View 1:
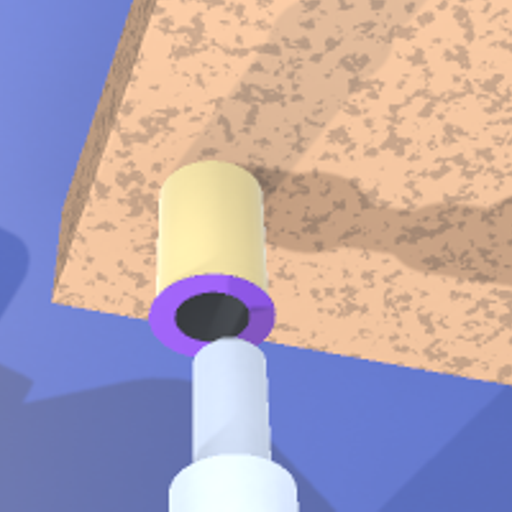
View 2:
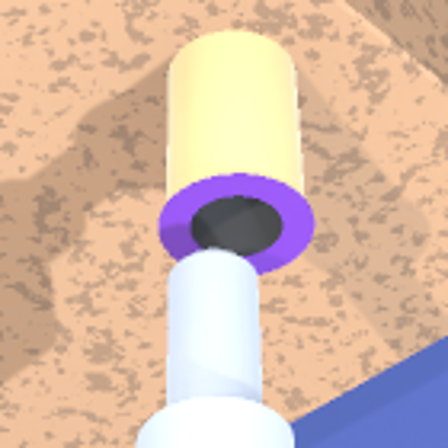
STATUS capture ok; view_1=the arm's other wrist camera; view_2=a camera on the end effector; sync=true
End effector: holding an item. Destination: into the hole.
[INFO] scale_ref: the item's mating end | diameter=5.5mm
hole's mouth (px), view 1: [212, 317]
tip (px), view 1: [229, 353]
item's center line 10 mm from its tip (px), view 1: [232, 479]
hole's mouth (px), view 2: [236, 226]
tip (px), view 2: [212, 268]
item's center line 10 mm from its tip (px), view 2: [215, 426]
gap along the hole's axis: 3 mm
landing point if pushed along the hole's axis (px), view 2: [212, 232]
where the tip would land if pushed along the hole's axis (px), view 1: [228, 325]
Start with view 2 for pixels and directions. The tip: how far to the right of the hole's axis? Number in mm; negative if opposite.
-2
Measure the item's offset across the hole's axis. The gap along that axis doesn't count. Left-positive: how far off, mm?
2 mm
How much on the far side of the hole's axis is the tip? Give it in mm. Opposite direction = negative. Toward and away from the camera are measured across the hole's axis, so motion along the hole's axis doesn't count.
1
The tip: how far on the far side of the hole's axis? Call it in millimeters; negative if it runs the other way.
1
